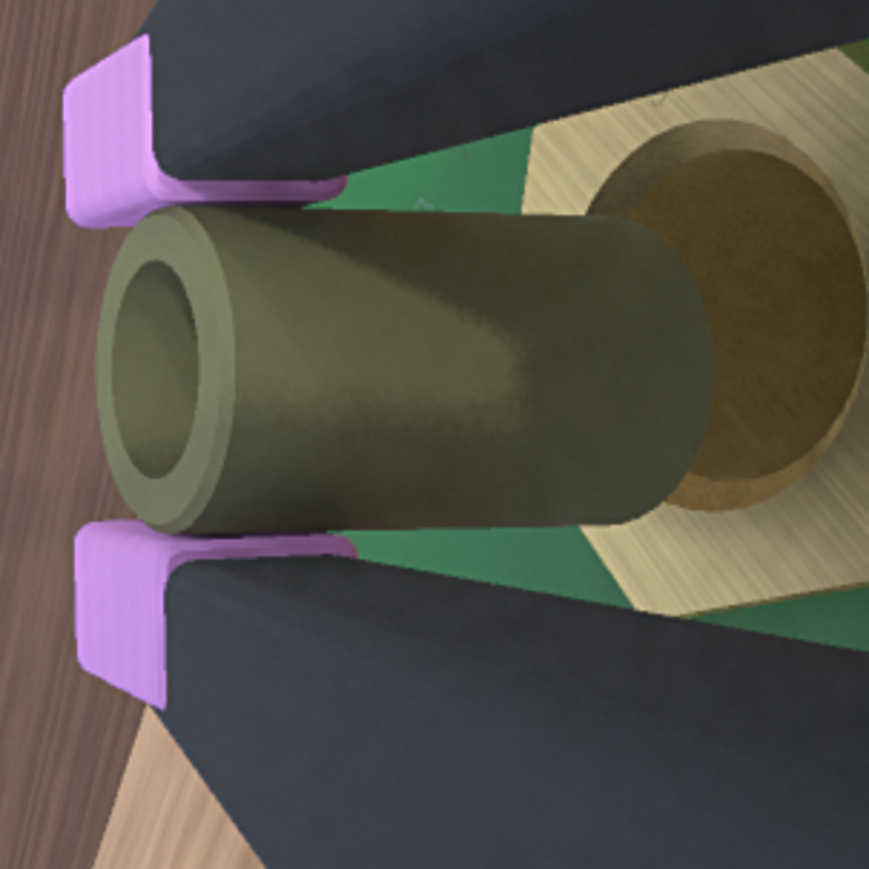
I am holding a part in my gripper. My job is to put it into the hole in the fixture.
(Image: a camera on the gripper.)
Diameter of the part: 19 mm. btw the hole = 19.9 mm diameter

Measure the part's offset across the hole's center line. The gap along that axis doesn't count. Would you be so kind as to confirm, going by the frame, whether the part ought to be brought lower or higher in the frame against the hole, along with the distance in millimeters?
Higher, 3 mm

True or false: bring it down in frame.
False

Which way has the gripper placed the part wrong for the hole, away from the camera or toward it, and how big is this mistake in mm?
Away from the camera, 3 mm.
